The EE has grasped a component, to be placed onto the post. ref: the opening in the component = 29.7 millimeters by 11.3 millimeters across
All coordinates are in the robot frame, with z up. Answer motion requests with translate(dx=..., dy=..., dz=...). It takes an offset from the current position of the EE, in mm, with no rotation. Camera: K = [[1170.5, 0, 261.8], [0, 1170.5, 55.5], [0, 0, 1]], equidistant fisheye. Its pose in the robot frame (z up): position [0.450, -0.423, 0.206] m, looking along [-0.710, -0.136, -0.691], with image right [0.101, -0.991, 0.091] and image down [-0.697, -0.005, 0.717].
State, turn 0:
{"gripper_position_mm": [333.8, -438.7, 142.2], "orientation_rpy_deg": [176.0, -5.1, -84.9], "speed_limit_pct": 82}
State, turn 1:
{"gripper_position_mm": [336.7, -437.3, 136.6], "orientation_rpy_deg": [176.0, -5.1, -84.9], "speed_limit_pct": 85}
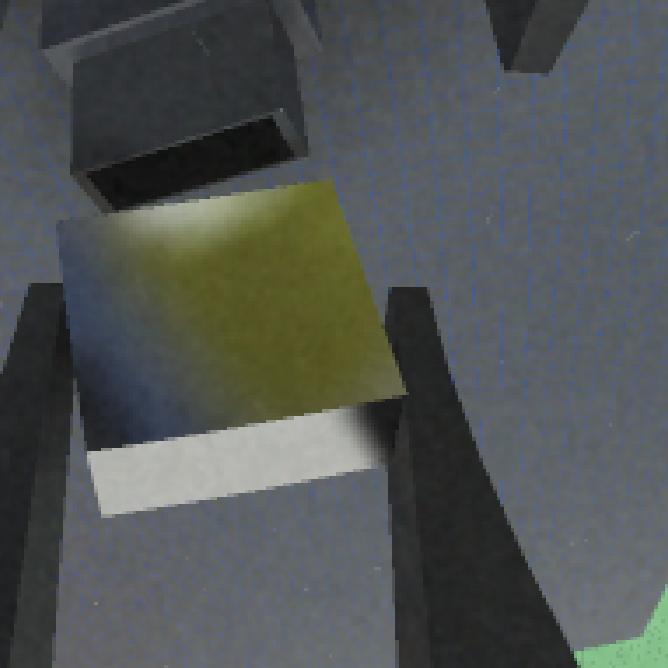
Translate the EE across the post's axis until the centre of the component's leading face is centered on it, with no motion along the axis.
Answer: translate(dx=-0.2, dy=0.2, dz=0.0)
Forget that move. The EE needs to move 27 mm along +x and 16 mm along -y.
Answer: translate(dx=27.0, dy=-16.0, dz=0.0)
